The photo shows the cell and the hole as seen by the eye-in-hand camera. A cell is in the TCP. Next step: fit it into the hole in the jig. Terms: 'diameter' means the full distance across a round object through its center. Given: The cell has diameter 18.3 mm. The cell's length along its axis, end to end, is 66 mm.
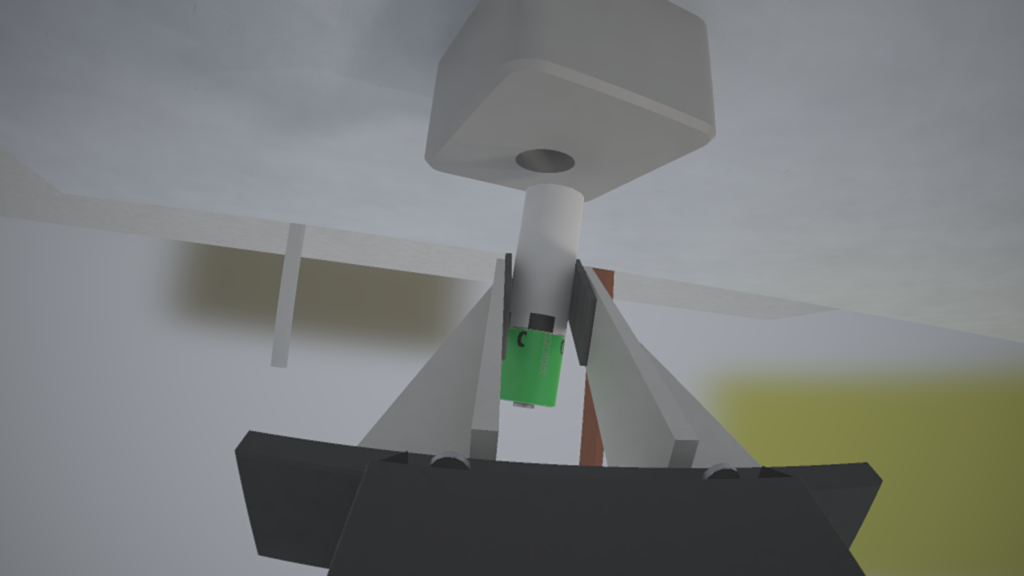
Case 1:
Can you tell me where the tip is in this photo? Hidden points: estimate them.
[555, 194]
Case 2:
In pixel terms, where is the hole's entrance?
[545, 161]
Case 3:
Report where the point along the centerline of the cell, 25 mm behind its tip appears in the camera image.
[544, 270]
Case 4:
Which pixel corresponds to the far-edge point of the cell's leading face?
[554, 204]
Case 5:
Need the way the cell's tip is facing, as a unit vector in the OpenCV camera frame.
[0.15, -0.97, 0.20]
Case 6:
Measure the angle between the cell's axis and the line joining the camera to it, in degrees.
68
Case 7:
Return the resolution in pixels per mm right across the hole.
3.1
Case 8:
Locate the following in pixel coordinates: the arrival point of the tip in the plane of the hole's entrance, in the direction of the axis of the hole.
[556, 162]
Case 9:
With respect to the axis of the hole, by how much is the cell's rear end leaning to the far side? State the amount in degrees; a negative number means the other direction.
-1
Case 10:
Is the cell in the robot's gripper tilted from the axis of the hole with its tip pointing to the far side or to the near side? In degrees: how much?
1° to the far side
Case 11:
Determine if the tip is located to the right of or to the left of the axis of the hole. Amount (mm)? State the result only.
3.8 mm right
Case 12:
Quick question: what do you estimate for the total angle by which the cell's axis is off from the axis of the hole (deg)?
5
